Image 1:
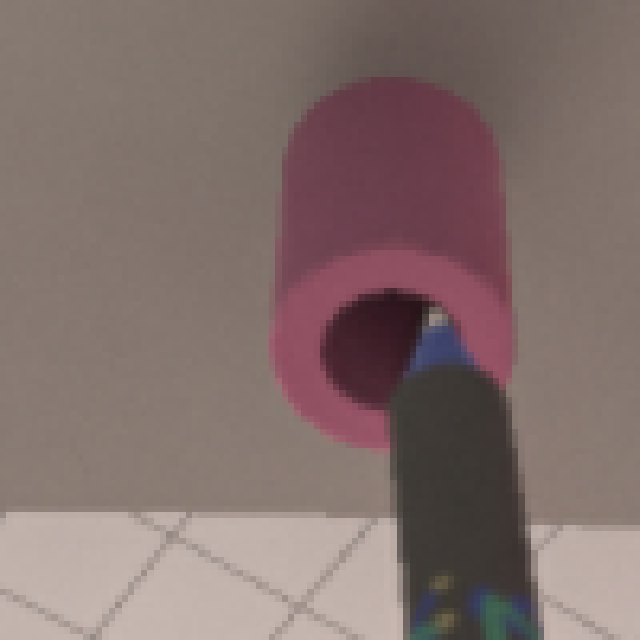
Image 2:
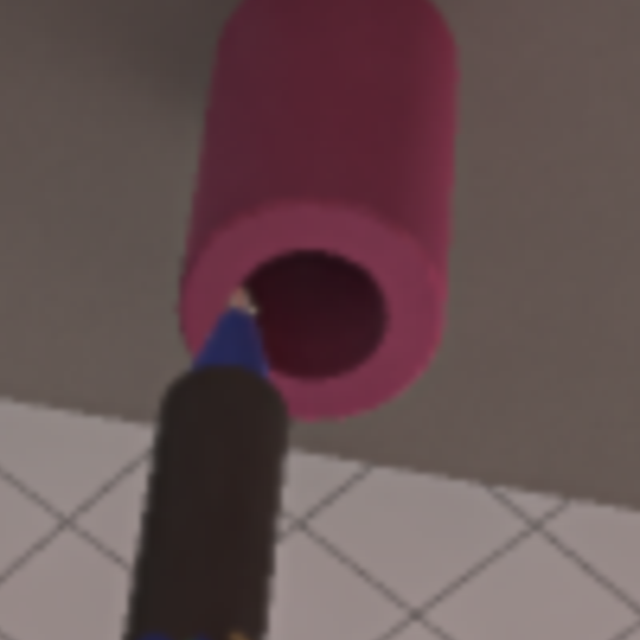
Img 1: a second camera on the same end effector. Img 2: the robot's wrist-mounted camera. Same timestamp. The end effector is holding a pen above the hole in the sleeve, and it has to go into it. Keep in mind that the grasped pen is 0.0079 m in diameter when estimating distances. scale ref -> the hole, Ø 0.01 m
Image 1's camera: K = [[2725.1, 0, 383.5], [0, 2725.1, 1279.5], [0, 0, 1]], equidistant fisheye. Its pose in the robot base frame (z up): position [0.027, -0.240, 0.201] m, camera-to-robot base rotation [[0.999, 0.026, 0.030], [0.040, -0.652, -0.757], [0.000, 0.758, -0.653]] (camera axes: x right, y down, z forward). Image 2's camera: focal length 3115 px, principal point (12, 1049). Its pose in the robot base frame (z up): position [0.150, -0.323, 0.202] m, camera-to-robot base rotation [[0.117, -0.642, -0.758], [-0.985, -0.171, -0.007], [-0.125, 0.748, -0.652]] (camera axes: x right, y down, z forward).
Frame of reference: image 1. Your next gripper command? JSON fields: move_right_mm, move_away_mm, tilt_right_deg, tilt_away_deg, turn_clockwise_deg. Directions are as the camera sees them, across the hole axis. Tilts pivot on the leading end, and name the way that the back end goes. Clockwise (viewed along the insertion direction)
{"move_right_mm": -3.1, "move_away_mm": 4.6, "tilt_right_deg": -2, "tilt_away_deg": 0, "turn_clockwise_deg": 0}
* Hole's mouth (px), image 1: (392, 351)
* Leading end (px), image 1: (437, 314)
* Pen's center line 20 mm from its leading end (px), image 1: (455, 468)
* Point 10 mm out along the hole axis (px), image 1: (393, 424)
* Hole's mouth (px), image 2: (310, 316)
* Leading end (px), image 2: (240, 294)
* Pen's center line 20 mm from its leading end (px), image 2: (215, 485)
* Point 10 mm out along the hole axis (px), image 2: (300, 411)
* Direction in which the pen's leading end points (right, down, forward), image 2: [0.12, -0.72, 0.68]
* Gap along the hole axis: 3.0 mm
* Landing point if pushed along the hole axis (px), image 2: (244, 266)
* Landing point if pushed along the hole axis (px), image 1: (436, 293)

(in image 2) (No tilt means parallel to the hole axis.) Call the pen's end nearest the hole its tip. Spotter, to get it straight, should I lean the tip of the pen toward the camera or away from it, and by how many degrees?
Toward the camera, 2°

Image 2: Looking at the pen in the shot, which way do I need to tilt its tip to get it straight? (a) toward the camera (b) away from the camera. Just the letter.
a
